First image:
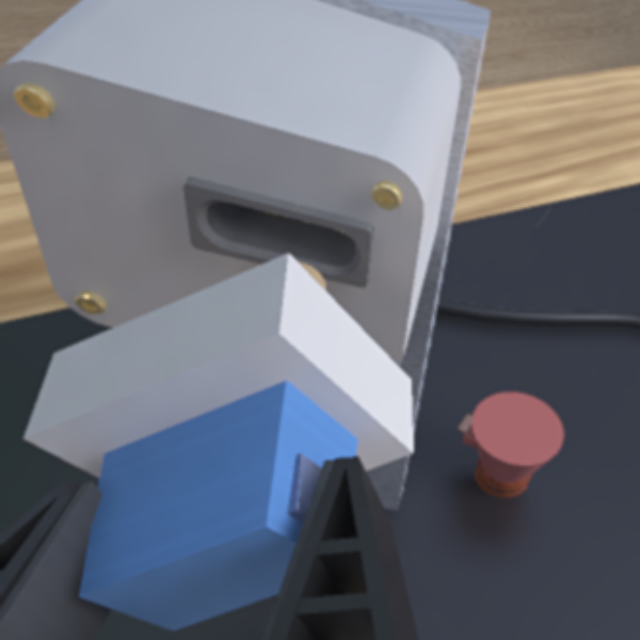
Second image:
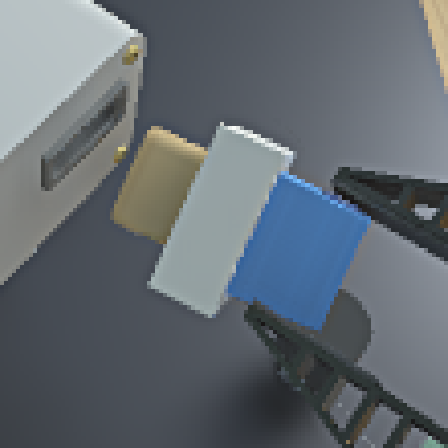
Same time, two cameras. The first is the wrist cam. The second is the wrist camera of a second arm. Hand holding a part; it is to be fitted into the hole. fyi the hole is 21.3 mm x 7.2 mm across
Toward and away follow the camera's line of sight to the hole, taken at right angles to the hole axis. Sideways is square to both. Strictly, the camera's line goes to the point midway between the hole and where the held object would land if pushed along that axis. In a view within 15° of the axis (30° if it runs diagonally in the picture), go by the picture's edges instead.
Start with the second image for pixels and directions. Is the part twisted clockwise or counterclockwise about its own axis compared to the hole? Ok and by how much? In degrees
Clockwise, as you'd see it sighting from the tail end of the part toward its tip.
38° counterclockwise
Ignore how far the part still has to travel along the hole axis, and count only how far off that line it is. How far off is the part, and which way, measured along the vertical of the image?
1 mm toward the bottom
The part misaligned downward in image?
Yes
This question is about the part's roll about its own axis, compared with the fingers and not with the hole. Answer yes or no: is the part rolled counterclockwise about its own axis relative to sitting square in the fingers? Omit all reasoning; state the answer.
Yes
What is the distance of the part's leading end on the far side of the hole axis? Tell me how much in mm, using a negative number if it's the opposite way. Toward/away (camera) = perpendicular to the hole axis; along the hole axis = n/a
2
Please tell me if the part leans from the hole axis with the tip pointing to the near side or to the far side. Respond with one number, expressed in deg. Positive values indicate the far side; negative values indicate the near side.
-5
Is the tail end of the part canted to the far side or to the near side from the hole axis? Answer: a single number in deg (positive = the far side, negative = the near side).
5
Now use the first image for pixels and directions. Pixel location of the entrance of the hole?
(280, 239)
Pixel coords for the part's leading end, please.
(257, 296)
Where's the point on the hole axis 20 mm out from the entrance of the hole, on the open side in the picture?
(237, 328)
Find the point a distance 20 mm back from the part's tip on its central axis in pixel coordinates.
(242, 404)
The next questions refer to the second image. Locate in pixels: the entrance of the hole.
(88, 137)
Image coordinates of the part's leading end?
(131, 173)
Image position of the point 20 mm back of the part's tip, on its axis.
(223, 216)
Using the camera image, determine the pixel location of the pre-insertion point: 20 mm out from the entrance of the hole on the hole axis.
(167, 192)
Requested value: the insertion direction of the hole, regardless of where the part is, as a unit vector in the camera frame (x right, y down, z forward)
[-0.76, -0.54, 0.37]
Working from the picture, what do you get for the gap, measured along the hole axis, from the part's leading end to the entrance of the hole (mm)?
11
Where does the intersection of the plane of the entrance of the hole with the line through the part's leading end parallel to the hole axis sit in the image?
(87, 142)
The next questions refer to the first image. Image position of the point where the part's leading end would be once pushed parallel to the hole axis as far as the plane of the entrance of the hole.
(280, 248)
